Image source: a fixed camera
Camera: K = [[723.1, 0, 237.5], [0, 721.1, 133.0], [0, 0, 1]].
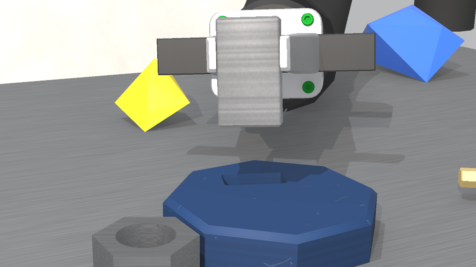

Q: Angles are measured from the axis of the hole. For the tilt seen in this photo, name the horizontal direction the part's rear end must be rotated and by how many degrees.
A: Right, 2°

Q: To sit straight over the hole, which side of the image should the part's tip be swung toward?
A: Left

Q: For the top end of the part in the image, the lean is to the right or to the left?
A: left

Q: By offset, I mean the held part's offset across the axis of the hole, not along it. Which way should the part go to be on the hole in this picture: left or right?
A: right

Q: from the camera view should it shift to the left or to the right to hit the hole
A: to the right

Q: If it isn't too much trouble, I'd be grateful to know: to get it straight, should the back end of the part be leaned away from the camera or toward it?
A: Toward

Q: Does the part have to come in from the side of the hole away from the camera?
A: No

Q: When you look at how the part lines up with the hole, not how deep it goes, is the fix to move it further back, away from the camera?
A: Yes

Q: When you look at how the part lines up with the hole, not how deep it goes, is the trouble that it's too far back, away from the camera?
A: No
